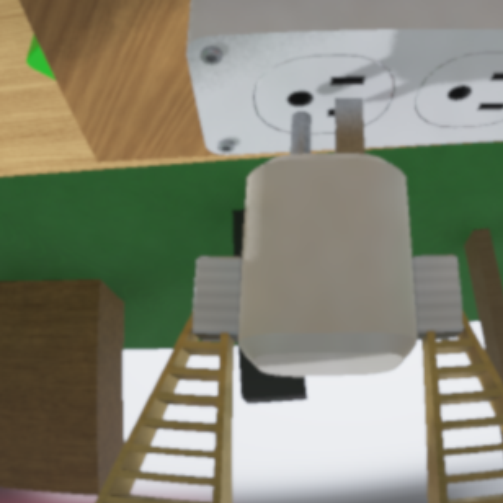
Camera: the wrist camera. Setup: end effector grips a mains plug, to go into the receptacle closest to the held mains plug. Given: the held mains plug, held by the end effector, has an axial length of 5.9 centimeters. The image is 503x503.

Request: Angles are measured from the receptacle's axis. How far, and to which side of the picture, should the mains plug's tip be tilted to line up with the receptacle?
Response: 5.3° to the left

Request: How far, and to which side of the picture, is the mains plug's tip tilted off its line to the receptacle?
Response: 5.3° to the right

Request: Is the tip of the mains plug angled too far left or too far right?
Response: Too far right
